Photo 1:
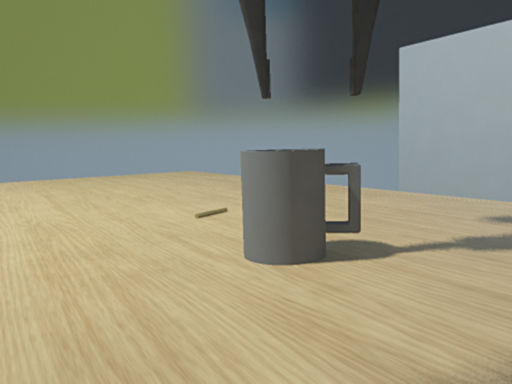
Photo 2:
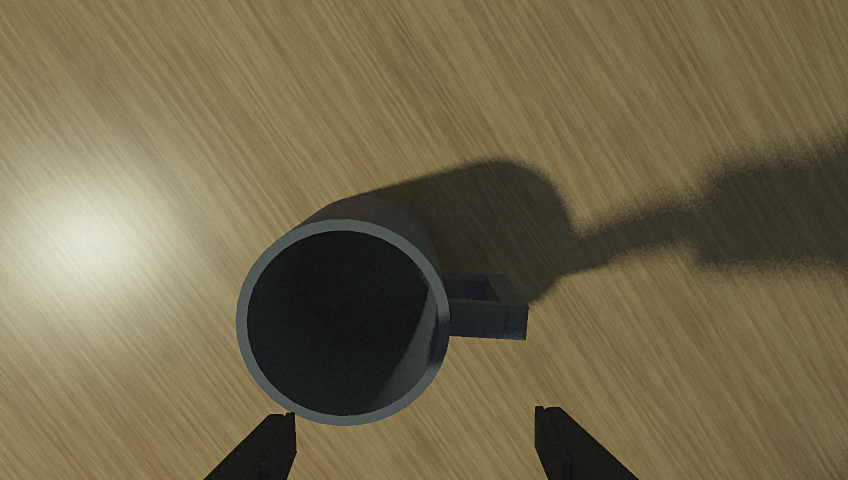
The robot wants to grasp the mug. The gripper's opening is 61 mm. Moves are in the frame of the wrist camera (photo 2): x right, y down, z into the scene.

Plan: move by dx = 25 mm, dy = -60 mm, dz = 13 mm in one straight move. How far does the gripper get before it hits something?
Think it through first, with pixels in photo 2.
Path of the gripper's tip: (415, 429) to (506, 196)
Height above the table: 126 mm to 105 mm
Nothing is in the way.
Answer: All the way

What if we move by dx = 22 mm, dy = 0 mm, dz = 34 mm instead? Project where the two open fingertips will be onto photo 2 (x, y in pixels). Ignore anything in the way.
(389, 397) and (583, 392)

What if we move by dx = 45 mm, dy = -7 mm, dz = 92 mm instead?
(454, 343) and (602, 340)
